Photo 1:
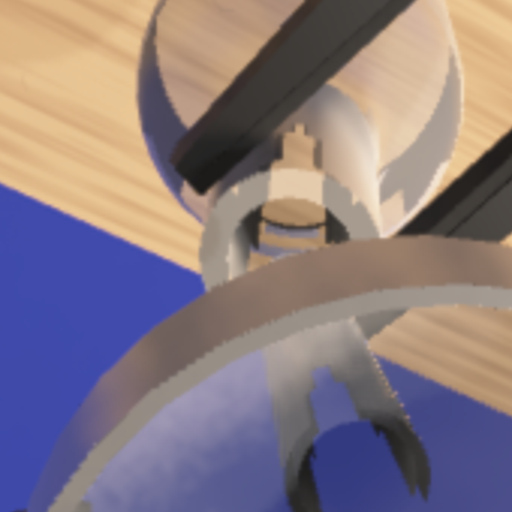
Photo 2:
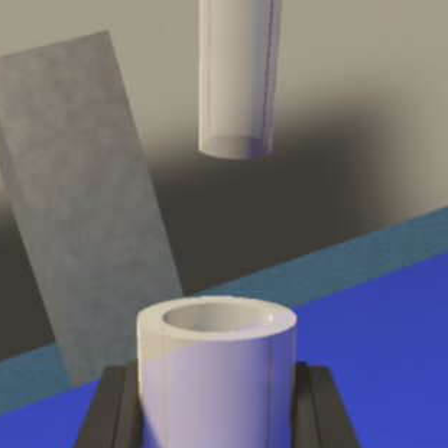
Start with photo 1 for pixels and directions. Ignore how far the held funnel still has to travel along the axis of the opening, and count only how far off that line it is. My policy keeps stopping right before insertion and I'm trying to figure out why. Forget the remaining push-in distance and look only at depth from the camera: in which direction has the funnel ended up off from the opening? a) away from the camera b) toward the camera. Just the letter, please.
b
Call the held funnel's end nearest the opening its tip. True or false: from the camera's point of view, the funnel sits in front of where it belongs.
True
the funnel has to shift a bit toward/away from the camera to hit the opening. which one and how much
away, 2.8 mm
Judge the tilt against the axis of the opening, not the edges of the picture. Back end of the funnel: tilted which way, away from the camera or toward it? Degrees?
Toward the camera, 7°
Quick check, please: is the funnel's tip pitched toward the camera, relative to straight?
No
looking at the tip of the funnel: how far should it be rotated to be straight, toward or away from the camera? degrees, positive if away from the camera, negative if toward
-7°
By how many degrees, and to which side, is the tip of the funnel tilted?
5° to the left
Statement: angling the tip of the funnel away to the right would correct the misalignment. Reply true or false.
true
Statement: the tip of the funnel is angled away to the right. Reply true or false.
false
